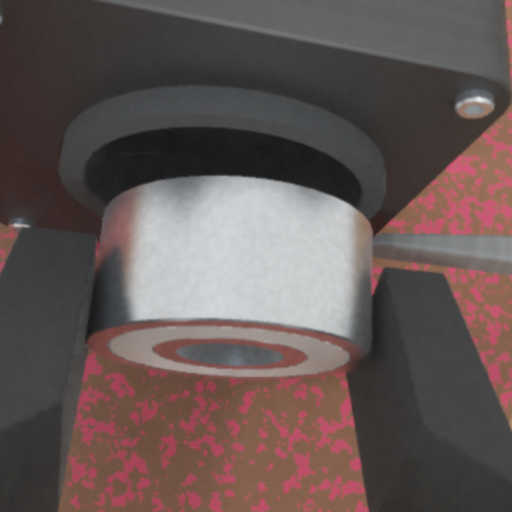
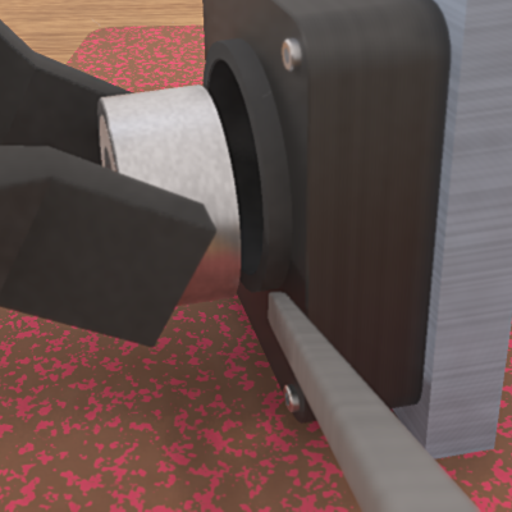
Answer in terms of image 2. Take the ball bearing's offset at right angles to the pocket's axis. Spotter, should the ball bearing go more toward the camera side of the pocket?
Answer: No

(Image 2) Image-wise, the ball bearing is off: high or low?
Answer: Low

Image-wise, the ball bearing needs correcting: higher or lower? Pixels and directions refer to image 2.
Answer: Higher
